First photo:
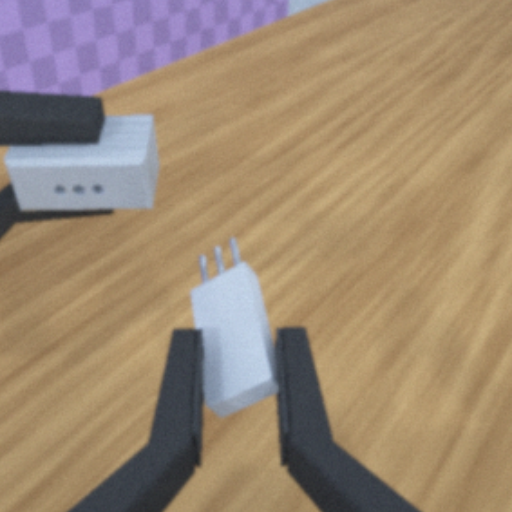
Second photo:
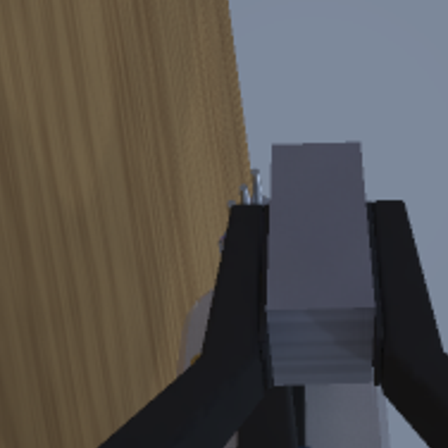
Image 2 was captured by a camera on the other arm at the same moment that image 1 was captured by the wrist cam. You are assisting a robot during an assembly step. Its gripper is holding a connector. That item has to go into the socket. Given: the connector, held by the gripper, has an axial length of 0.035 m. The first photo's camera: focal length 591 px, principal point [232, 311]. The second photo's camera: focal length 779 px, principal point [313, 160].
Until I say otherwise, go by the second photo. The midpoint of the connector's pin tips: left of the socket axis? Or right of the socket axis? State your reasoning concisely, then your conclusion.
Leading end at [243, 187], socket at [315, 302]
Gap along the axis ≈ 4.3 mm
Pushed straight in, it lands at [241, 168]
Its miss has a component of 62.6 px left
Scale that way ≈ 7.11 px/mm
Offset = 62.6 / 7.11 = 8.8 mm
Final answer: left
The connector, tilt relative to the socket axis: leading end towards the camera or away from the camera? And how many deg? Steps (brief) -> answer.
Leading end at [243, 187]
10 mm back along its center line: [248, 223]
If it were straight, that would be at [248, 229]
The difference has a component of 6.3 px away from the camera
At about 4.52 px/mm, that's 6.3 / 4.52 = 1.4 mm
Its rear end leans asin(1.4 / 10) = 8° that way, so its leading end points towards the camera
Final answer: 8 degrees towards
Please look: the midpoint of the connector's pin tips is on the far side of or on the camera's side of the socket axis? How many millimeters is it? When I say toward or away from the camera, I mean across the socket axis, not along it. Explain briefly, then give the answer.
The second photo: leading end at [243, 187], socket at [315, 302]
The first photo: leading end at [217, 249], socket at [79, 190]
Let g be the gap along the axis, d the offset away from the second photo's camera, and s the offset to the right in the second photo
s ≈ -8.8 mm
In the second photo it looks -18.0 mm out along the axis: 0.59 g - 0.81 d - 0.06 s = -18.0
In the first photo it looks 27.4 mm across the axis (right is positive): 0.94 d - 0.34 s = 27.4
Solving: g = 4.2 mm, d = 26.0 mm
Final answer: 26.0 mm to the far side
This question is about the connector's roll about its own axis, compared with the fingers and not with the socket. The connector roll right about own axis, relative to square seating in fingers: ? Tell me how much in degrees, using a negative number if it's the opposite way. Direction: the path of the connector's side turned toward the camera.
-29
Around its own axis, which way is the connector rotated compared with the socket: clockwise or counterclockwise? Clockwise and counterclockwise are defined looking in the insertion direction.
counterclockwise
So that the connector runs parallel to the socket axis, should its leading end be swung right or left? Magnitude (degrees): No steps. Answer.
0 degrees
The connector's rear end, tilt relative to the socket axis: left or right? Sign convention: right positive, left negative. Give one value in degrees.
0
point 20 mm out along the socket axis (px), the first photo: [57, 263]
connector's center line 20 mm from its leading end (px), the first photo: [231, 326]
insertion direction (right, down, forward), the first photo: [0.00, -0.73, 0.69]
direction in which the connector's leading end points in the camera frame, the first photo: [-0.14, -0.72, 0.68]
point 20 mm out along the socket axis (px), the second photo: [318, 383]
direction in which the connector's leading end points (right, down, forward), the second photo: [-0.01, -0.62, -0.79]
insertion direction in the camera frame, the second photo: [-0.02, -0.72, -0.69]
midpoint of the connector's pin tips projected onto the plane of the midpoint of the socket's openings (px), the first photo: [217, 235]
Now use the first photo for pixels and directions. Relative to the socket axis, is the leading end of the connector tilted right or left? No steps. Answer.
left
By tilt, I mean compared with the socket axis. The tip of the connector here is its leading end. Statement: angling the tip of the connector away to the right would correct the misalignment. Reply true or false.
true
